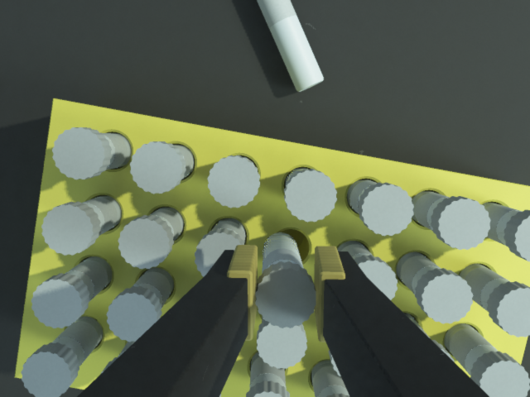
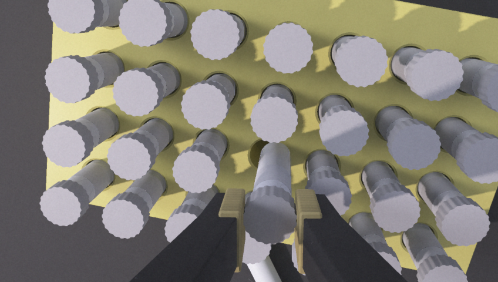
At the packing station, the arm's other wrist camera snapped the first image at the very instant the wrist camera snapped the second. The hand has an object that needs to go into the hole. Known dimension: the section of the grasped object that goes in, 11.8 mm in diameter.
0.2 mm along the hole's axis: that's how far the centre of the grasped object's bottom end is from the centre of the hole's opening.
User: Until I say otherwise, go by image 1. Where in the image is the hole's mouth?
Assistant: (290, 248)

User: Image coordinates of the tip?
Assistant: (280, 248)

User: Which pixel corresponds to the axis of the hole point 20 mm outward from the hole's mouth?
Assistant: (294, 262)

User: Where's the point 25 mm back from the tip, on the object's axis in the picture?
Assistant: (282, 266)

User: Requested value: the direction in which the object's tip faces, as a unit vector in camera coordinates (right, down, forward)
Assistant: [0.01, -0.10, 1.00]

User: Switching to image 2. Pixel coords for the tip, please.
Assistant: (275, 155)

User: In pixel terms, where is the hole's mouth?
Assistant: (266, 155)

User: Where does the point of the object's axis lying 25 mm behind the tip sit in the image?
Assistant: (273, 179)

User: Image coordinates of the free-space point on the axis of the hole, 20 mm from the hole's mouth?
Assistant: (263, 173)

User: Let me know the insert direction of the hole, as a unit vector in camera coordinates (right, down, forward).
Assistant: [0.09, -0.28, 0.96]

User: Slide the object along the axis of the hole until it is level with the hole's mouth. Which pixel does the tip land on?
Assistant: (275, 155)

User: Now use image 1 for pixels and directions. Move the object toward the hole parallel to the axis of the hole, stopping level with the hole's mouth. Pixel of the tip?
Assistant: (280, 248)

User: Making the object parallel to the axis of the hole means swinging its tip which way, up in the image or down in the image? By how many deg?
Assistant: 0.3° up

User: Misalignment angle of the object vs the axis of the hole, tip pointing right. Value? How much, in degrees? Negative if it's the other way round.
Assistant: 0.2

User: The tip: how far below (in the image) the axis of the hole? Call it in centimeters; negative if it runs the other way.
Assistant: 0.02

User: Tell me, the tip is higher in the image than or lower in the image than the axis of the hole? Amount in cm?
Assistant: 0.02 cm lower

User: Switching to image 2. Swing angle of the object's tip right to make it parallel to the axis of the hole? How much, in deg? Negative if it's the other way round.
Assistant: 0.2

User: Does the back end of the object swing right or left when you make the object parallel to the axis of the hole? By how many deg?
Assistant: 0.2° left
